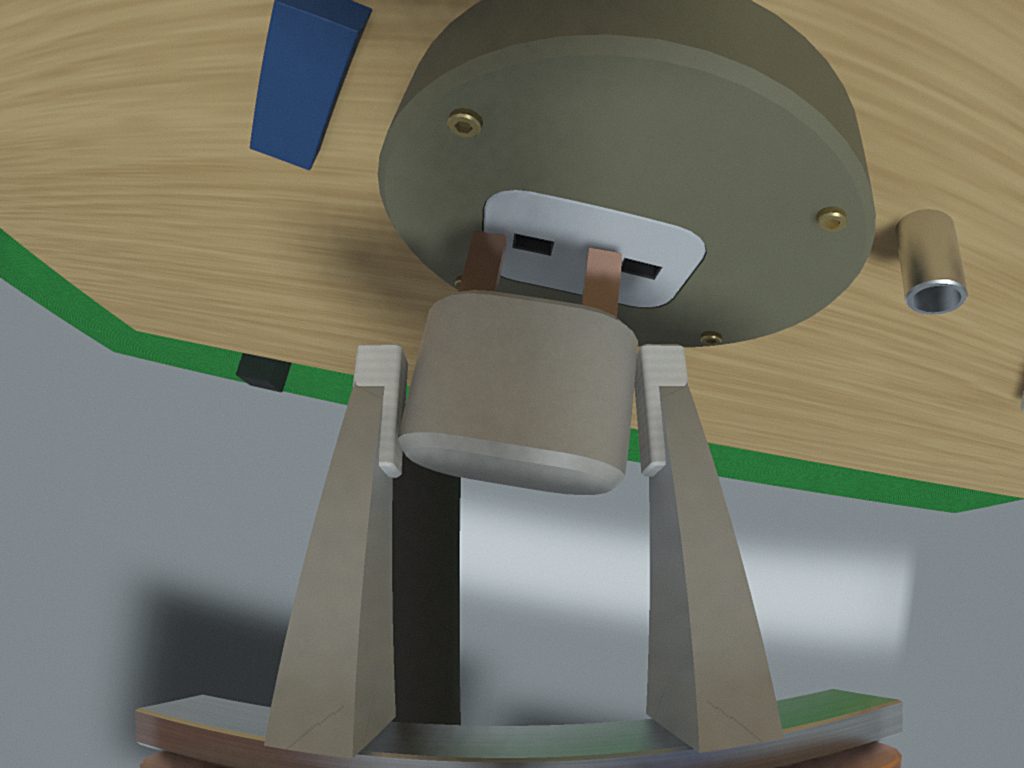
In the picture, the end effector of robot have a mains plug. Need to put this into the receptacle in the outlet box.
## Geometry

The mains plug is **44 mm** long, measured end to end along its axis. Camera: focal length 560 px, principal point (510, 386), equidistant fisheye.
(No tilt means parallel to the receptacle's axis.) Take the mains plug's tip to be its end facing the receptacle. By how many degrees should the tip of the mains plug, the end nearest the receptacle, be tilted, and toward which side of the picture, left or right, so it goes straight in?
2° to the right

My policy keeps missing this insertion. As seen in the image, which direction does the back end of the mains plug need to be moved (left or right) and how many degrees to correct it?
Left, 2 degrees

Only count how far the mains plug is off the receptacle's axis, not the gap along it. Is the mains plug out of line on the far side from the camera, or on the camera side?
On the camera side, 5 mm.

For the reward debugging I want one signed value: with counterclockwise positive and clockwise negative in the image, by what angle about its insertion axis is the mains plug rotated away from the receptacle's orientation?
4°

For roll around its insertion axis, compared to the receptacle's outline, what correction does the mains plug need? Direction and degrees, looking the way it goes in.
Clockwise 4°

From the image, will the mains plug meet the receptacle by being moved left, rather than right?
No

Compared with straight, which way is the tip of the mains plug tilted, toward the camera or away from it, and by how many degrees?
Away from the camera, 4°
